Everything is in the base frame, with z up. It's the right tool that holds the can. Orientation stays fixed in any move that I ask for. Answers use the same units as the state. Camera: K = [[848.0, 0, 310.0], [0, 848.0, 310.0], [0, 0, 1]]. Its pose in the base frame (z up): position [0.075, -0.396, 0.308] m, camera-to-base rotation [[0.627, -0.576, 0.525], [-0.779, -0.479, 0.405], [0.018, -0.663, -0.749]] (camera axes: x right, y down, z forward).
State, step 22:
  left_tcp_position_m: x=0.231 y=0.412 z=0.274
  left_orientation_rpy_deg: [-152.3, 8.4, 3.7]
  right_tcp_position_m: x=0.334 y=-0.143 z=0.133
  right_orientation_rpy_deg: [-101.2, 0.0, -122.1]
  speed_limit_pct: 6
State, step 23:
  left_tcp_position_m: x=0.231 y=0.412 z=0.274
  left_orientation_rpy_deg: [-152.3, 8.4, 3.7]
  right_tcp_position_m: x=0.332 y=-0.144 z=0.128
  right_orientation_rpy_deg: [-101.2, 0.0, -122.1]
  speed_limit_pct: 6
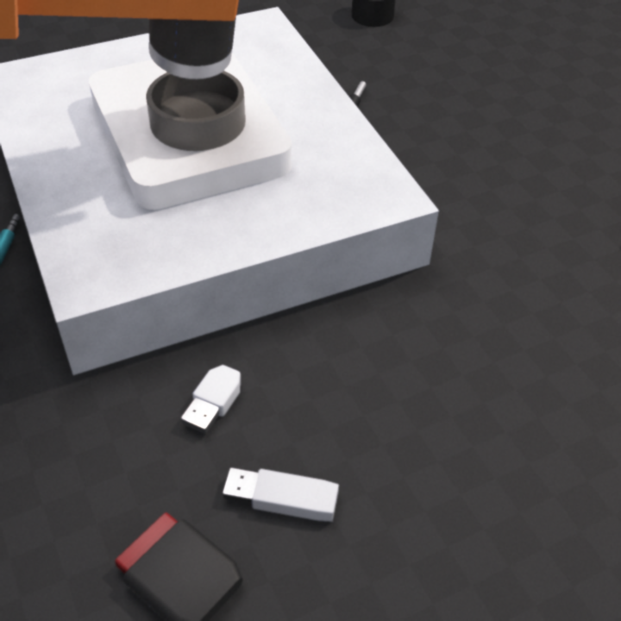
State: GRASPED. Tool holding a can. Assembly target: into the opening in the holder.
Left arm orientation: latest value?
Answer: [-152.3, 8.4, 3.7]

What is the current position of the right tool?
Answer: x=0.332 y=-0.144 z=0.128

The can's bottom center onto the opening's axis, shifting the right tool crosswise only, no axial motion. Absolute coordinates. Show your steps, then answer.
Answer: Now at x=0.332 y=-0.144 z=0.128
Move by x=-0.003 y=-0.004 z=0.000
x: 0.332 - 0.003 = 0.329
y: -0.144 - 0.004 = -0.148
z: 0.128 + 0.000 = 0.128
So: x=0.329 y=-0.148 z=0.128
